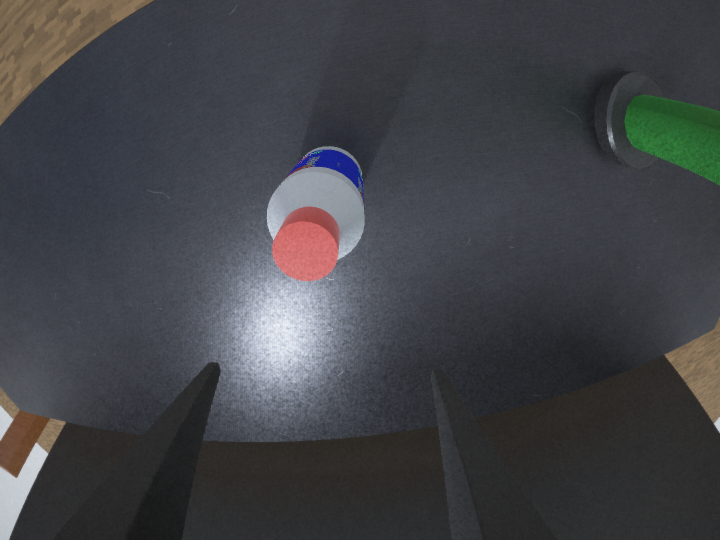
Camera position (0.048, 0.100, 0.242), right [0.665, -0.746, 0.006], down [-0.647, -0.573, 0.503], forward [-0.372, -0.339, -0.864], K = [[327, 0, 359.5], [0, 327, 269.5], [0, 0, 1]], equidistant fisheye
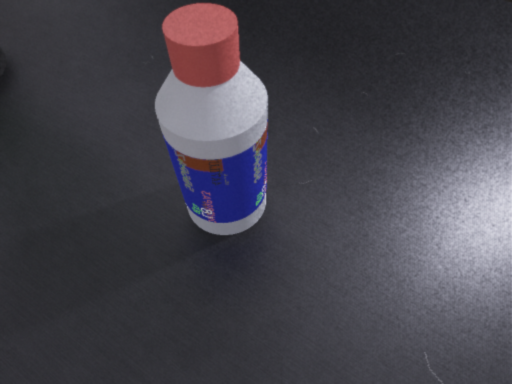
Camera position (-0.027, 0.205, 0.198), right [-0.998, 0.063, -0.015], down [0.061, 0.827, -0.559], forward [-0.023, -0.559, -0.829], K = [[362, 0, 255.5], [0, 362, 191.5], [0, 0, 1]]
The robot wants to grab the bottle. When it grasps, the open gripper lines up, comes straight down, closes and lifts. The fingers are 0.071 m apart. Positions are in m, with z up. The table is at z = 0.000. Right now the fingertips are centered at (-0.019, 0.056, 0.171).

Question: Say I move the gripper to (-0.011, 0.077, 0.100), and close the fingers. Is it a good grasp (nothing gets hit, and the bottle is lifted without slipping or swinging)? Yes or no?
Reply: Yes
